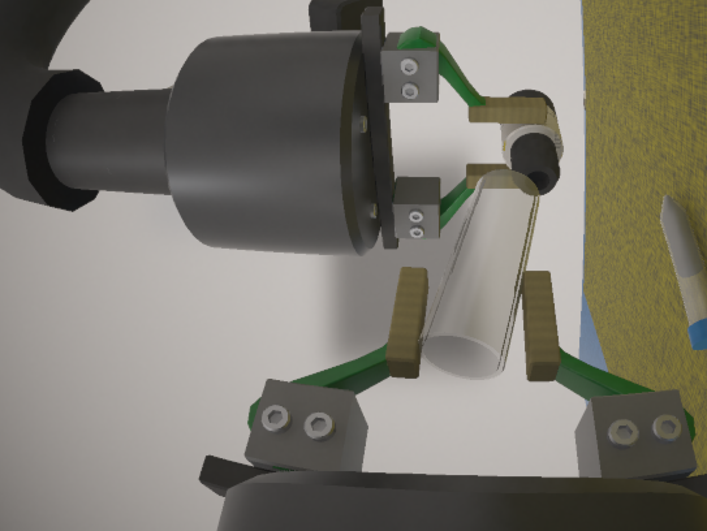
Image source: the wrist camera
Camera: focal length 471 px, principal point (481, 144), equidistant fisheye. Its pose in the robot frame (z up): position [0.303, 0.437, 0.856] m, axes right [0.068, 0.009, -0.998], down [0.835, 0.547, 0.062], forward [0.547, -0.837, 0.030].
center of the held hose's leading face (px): (507, 195)
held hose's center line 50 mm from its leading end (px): (464, 345)
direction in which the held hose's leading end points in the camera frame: [0.22, -0.54, 0.81]
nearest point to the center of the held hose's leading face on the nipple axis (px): (541, 209)
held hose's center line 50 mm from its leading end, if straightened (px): (515, 348)
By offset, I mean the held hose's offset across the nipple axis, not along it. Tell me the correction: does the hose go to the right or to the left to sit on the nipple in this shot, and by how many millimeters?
To the right, 9.1 millimeters
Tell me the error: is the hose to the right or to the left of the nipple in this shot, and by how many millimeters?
To the left, 9.1 millimeters
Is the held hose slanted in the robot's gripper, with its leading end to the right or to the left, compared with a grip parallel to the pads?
right
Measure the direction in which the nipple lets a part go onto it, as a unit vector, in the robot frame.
[0.00, -1.00, -0.02]
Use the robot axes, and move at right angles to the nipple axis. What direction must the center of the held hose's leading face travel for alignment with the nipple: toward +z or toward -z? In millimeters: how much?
-z, 9.5 mm
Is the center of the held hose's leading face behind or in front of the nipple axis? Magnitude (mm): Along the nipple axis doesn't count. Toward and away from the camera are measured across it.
in front, 6.5 mm
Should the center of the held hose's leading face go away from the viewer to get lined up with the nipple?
yes
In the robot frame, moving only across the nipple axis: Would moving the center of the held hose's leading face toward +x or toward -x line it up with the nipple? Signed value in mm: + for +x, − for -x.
5.9
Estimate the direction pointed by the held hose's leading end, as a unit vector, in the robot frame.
[0.01, -0.97, -0.23]
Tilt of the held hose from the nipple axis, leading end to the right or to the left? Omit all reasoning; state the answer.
right
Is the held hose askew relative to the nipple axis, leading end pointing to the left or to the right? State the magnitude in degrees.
right, 12 degrees
